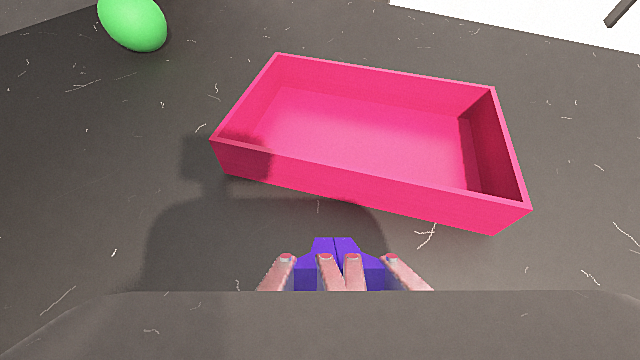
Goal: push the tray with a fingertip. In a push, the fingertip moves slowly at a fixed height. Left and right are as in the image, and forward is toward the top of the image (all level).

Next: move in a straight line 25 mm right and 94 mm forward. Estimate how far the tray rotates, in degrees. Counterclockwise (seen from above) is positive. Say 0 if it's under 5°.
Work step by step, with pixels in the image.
The push goes from [332, 256] to [362, 128].
In the image, it goes mostly up.
The center of mass is at [363, 134]. Projected to the push's height, it's at [368, 115].
The push's line passes through the center of mass.
Pushing up, through the center of mass, slides it with almost no turn.
Answer: 0

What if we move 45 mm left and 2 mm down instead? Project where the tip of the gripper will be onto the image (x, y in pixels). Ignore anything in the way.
[242, 256]

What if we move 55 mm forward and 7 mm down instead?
[329, 176]

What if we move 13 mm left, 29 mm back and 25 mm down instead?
[305, 329]

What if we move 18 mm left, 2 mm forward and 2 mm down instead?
[297, 252]

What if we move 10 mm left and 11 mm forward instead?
[313, 235]

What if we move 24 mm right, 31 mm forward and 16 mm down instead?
[367, 216]

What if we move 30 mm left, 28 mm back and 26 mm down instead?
[272, 325]
